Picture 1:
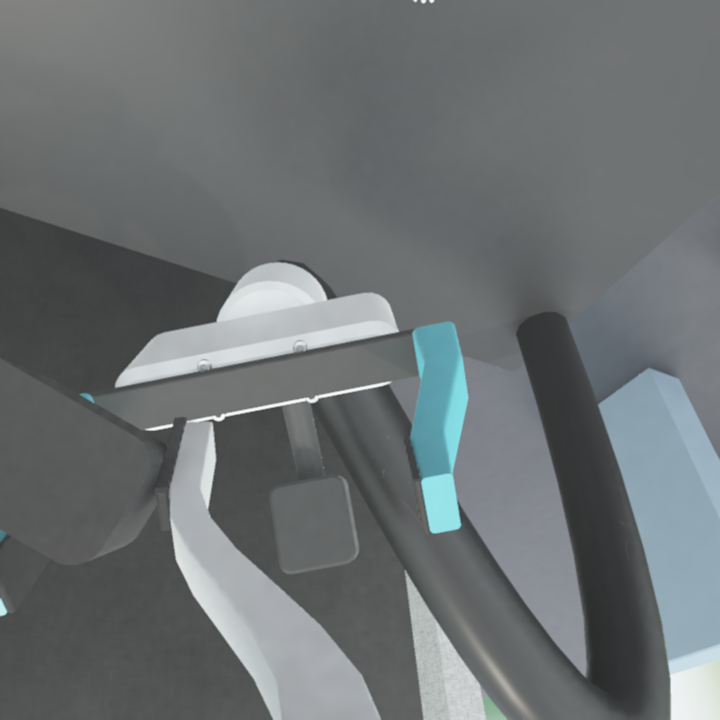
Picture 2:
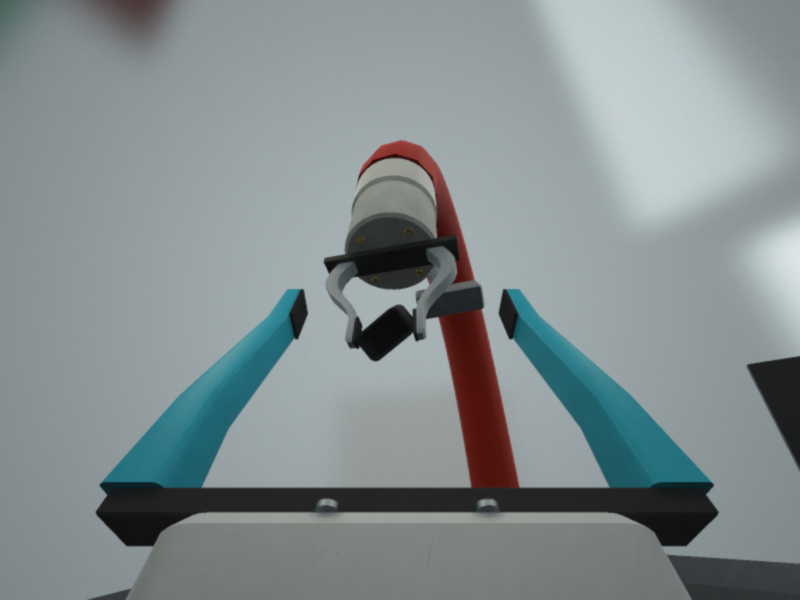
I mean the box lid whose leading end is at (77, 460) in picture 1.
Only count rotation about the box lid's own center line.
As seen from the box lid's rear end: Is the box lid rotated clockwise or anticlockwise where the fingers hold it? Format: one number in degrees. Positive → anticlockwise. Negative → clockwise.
-31
